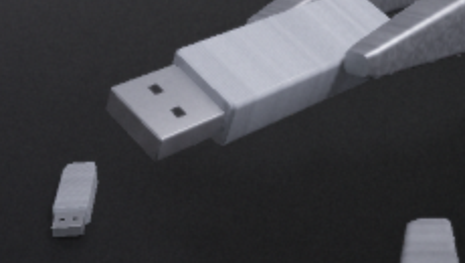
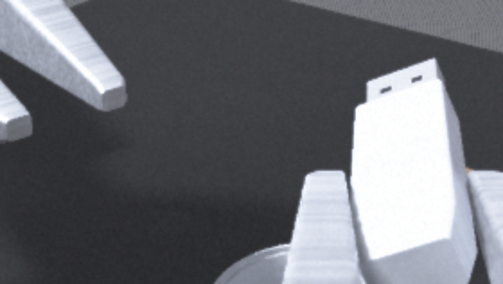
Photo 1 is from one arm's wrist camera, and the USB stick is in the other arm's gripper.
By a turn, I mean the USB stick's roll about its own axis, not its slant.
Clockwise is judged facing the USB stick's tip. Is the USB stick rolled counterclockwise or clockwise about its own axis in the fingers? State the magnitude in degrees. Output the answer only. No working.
24.1° clockwise
